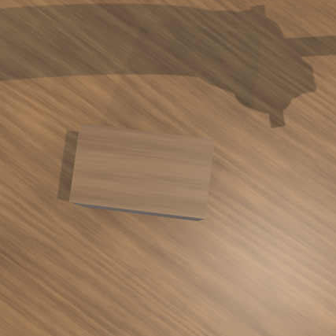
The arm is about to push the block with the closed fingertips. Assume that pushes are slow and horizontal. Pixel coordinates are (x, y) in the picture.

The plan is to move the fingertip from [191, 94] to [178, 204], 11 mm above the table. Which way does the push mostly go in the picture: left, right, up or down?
down

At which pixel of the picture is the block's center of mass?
[143, 176]

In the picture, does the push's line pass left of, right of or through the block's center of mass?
Right of it

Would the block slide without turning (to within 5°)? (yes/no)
no
